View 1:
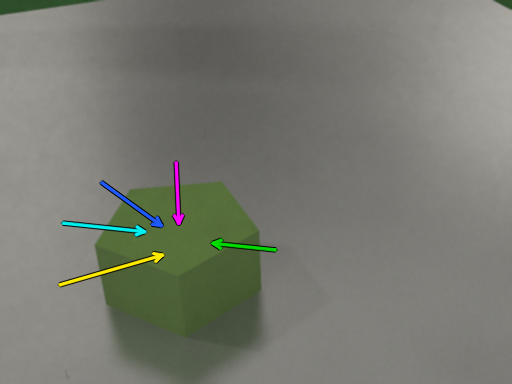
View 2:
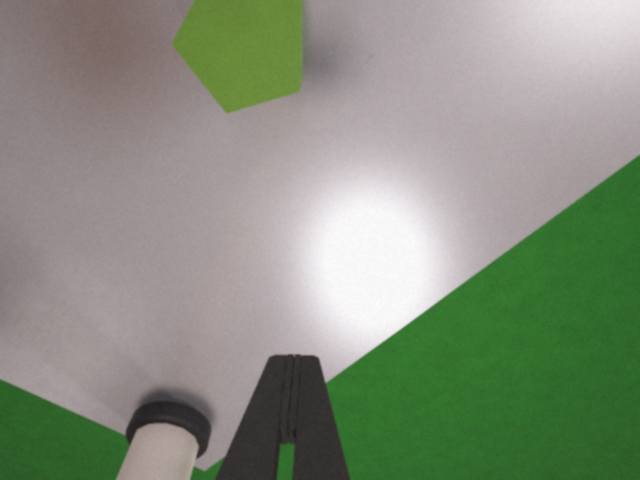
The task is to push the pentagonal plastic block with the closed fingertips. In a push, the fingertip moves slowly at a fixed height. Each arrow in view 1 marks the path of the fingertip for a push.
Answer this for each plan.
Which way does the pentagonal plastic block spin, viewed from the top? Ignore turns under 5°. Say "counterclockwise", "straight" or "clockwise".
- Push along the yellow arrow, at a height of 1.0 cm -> clockwise
